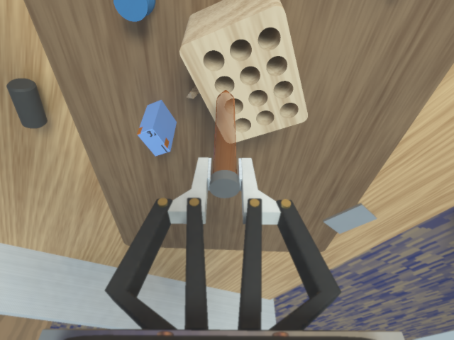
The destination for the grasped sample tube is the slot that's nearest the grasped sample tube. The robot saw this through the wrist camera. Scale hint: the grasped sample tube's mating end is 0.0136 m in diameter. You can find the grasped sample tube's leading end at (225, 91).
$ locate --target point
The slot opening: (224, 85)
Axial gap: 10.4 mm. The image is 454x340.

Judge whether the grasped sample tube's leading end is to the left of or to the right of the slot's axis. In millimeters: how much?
1 mm right

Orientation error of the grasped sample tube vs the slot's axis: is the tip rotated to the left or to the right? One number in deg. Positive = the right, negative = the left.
0.0

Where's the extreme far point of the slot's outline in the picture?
(224, 94)

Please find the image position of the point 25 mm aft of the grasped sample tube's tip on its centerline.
(225, 110)

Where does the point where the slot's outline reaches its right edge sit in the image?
(234, 85)

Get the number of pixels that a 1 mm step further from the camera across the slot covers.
1.1

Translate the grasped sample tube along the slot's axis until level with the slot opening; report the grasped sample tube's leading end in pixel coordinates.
(225, 85)

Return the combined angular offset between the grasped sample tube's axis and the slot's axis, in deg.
0.0
